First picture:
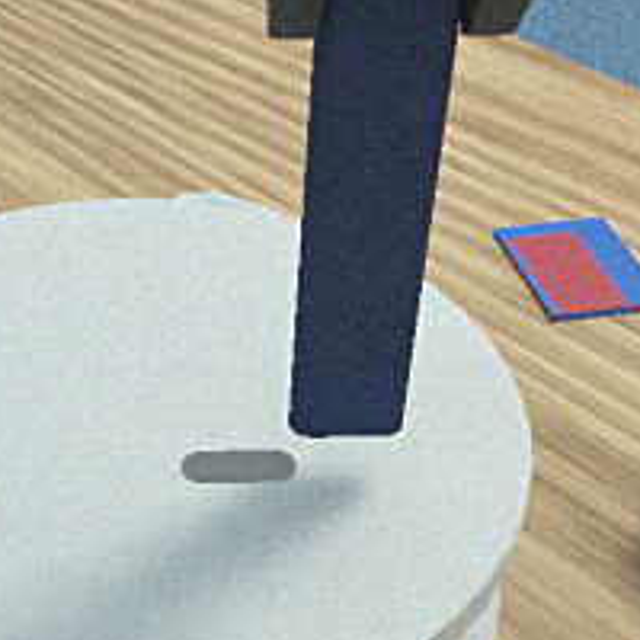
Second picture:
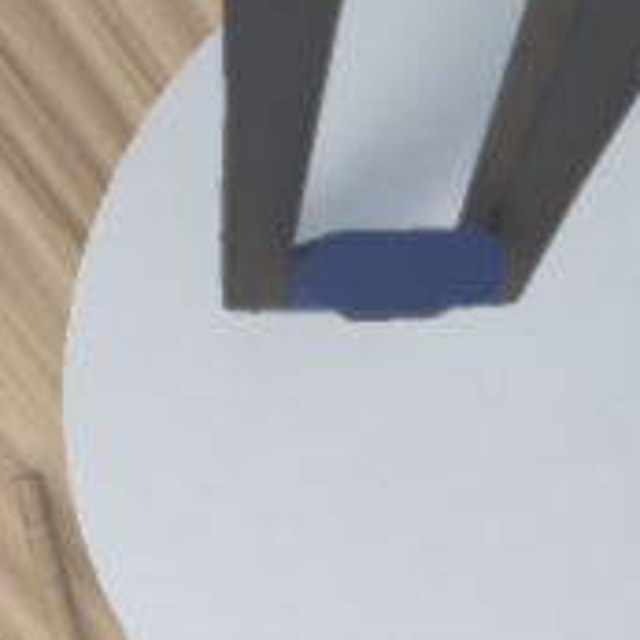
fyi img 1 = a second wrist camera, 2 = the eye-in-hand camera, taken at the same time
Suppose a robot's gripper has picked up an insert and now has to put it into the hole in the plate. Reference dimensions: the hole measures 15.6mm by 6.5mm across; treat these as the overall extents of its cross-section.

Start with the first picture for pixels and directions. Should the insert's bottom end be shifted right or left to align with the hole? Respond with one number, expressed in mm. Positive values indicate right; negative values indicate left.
-13.5
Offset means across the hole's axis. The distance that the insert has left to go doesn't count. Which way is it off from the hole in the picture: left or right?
Right
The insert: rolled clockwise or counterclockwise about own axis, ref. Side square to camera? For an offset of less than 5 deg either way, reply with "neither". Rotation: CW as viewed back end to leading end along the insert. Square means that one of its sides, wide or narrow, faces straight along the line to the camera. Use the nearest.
Counterclockwise
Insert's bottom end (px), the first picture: [345, 423]
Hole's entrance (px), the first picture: [238, 466]
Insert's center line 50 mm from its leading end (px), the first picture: [384, 49]
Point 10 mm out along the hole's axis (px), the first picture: [240, 408]
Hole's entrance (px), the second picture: [394, 292]
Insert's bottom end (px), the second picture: [290, 287]
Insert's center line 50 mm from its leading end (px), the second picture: [358, 276]
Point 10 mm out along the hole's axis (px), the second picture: [410, 290]
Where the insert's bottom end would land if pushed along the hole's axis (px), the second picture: [282, 289]
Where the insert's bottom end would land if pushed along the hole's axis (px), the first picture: [340, 467]
